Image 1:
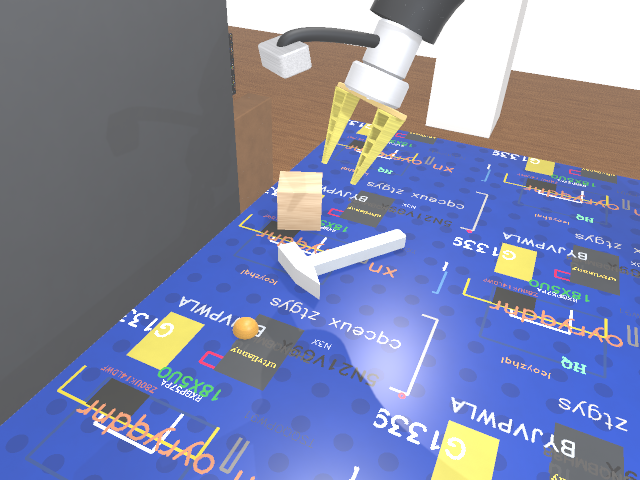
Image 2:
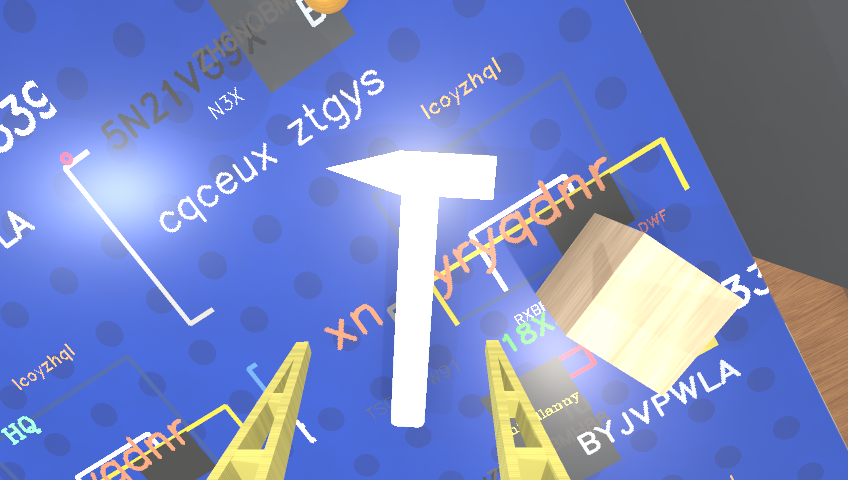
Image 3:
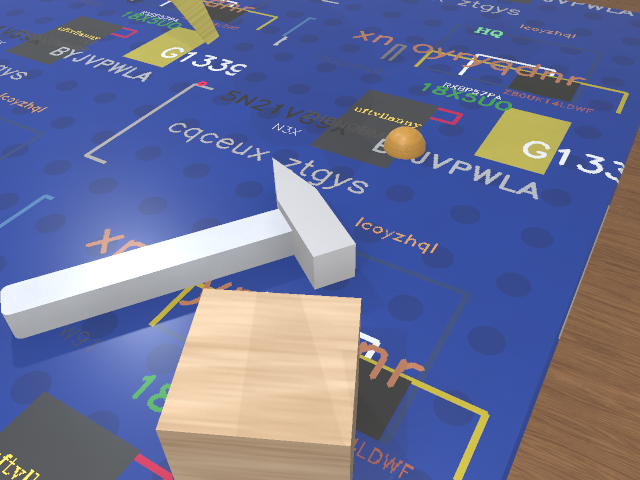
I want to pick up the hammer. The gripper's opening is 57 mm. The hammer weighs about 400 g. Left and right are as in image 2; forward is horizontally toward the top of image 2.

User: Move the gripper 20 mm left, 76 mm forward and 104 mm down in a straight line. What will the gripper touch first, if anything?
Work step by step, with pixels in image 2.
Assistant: Path of the gripper's tip: (397, 346) to (370, 120)
Height above the table: 144 mm to 40 mm
Nothing is in the way.
Answer: Nothing
